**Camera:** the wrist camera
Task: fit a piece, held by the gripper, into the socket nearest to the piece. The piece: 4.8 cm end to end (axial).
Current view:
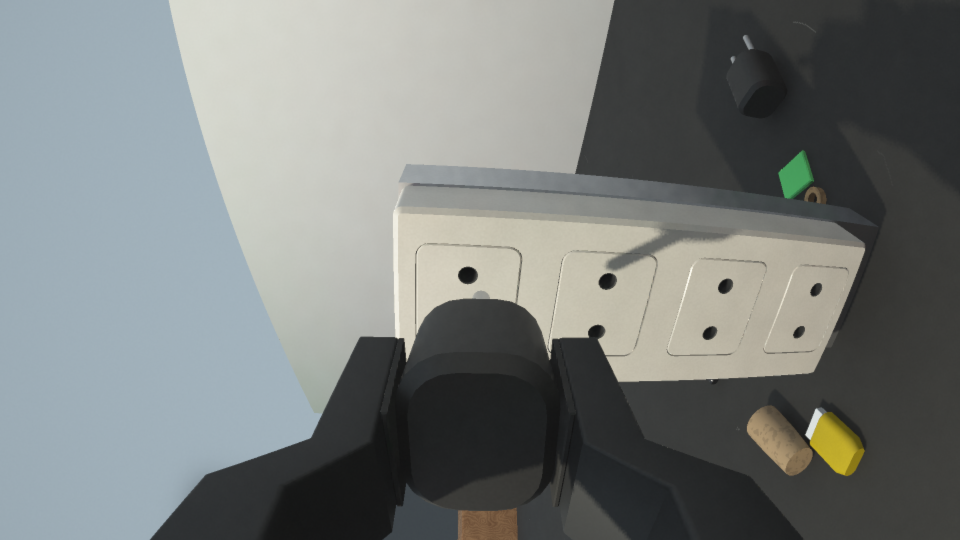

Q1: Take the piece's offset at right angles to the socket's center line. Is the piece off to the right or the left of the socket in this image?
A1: The right

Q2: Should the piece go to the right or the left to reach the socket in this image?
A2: The left

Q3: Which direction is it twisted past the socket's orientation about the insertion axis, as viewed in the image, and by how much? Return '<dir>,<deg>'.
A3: counterclockwise,3.2

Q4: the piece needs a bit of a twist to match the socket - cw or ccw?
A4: cw

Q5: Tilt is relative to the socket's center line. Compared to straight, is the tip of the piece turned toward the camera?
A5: No

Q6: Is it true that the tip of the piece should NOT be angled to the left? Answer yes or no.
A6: no

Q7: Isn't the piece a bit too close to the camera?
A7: Yes

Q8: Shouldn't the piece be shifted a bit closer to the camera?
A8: No

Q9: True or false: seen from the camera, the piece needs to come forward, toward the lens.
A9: False
